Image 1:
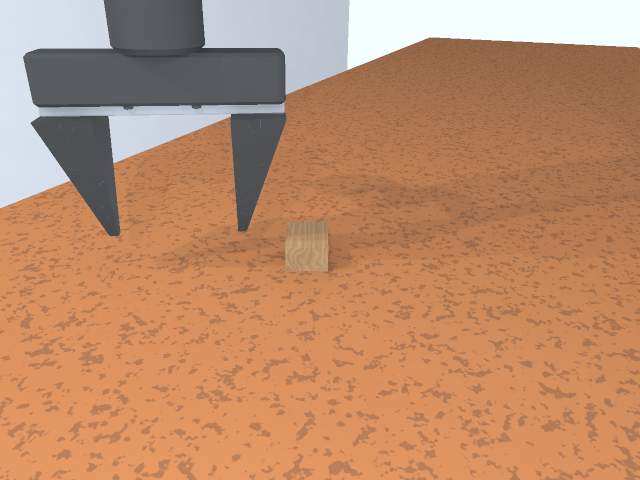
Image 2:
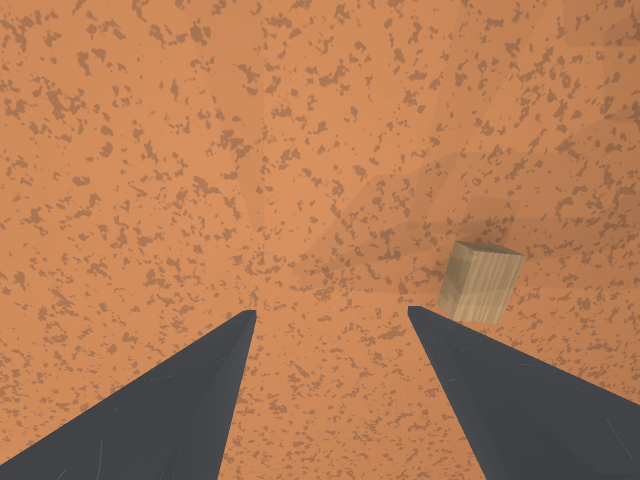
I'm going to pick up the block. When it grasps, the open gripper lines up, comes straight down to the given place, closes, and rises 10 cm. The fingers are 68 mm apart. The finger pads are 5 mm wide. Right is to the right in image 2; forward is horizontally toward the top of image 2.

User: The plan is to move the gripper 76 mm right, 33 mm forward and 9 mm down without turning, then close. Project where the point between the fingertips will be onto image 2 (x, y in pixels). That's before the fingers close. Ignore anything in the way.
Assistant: (498, 233)

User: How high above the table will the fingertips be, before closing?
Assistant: 14 mm

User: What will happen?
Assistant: The fingers miss it, and close on air.

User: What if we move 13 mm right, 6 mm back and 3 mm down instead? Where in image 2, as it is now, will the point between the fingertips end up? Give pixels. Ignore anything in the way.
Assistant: (360, 318)

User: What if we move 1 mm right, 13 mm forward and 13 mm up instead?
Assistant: (338, 301)

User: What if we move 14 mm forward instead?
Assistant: (333, 282)

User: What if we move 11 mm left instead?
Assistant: (309, 312)
